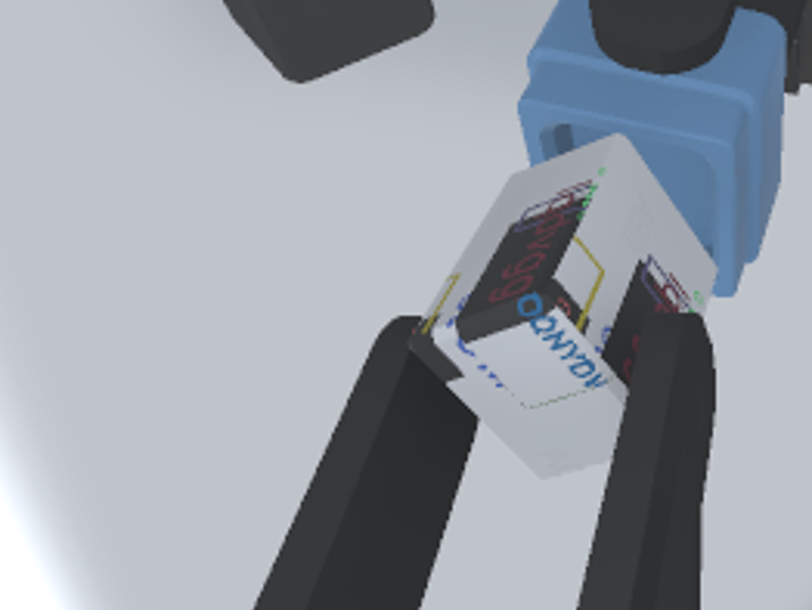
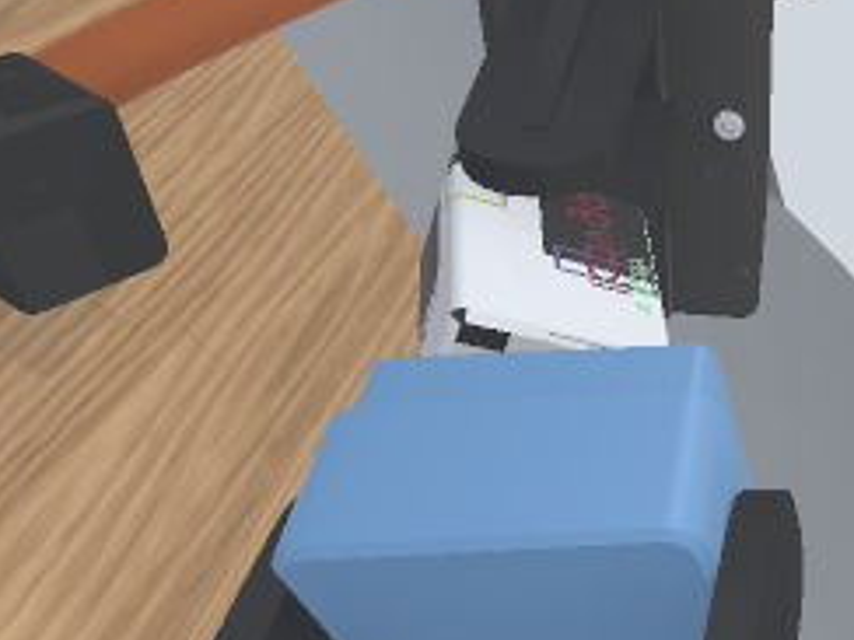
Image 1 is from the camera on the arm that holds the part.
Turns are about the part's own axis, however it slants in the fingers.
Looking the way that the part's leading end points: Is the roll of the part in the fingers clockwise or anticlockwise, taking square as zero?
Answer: Anticlockwise

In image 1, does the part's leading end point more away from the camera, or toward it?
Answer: Away

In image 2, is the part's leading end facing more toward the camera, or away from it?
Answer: Toward

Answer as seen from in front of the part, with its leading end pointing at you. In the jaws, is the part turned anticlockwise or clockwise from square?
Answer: Clockwise
